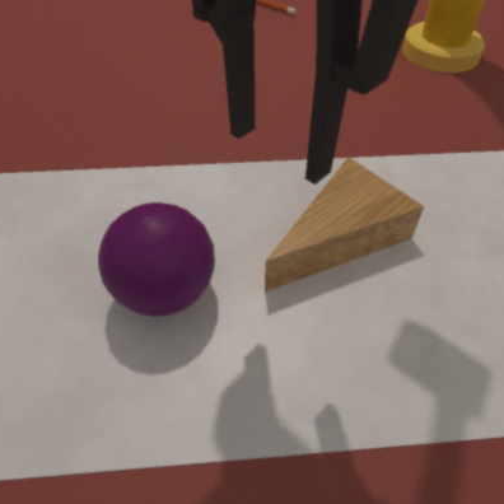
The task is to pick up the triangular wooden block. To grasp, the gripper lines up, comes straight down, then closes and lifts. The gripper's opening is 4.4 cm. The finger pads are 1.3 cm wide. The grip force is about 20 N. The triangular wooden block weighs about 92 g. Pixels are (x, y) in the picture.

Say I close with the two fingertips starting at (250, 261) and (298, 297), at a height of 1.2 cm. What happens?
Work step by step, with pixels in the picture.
Way in: clear.
The fingers overlap it by 2.3 cm from their tips.
Width at the pads: 0.7 cm
Once gripped, the pads press on it about 15° from head-on.
Weight: about 92 g
Center of mass: (345, 221), 7.3 cm horizontally from the middle of where it's gripped
The pads can hold that.
Answer: It's held firmly, and lifts cleanly.
